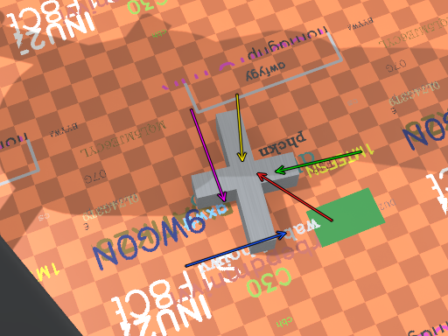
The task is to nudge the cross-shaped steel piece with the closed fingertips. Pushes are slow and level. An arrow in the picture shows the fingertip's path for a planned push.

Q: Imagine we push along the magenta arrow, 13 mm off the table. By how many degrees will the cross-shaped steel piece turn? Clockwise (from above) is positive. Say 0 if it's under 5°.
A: -30
